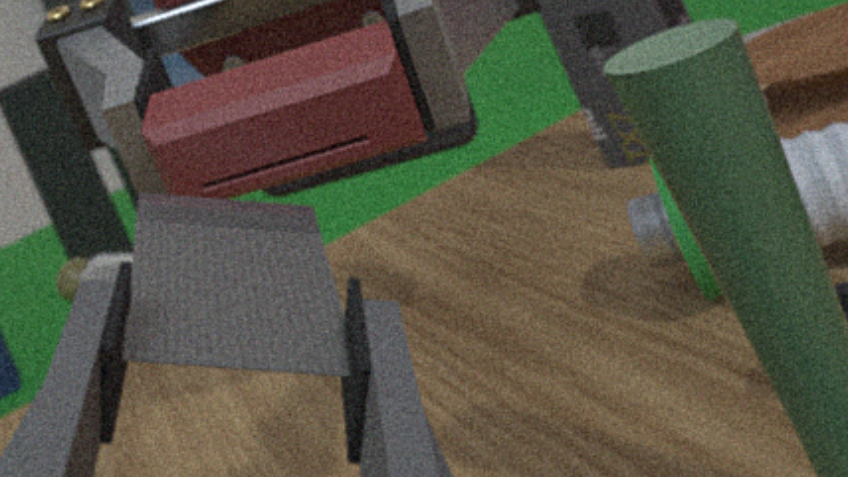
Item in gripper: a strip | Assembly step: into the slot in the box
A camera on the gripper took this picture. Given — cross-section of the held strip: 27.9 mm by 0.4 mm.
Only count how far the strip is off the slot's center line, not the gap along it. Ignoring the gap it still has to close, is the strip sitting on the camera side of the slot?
No
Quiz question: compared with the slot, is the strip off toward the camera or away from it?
Away from it
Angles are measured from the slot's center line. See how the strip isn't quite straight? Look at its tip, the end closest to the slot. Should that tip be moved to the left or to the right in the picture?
Right
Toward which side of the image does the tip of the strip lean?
Left
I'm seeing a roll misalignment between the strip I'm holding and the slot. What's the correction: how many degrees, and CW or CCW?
26° CCW
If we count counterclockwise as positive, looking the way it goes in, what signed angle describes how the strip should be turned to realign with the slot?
26°
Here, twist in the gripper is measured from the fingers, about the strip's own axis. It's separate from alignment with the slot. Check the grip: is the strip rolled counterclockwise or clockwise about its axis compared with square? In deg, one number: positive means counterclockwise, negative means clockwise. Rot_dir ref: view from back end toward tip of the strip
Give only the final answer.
-3
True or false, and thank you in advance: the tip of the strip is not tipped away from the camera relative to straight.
False
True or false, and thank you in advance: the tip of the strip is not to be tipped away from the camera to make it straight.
True
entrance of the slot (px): (283, 163)
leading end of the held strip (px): (226, 200)
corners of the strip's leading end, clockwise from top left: (143, 192), (308, 205), (307, 208), (143, 195)
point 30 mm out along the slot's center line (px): (284, 273)
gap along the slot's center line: 5.9 mm
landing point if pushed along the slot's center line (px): (227, 181)
